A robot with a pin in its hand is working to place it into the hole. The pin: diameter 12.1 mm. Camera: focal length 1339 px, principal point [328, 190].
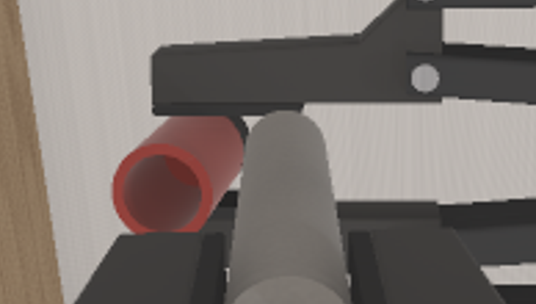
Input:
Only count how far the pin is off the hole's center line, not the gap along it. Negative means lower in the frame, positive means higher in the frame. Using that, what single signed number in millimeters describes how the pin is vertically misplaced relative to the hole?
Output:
+8.2 mm
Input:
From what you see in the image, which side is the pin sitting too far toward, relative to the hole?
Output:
The right
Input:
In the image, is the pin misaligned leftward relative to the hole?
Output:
No
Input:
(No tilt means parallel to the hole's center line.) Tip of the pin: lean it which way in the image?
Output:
Right
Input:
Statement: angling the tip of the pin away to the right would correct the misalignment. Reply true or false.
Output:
true
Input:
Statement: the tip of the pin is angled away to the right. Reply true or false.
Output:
false
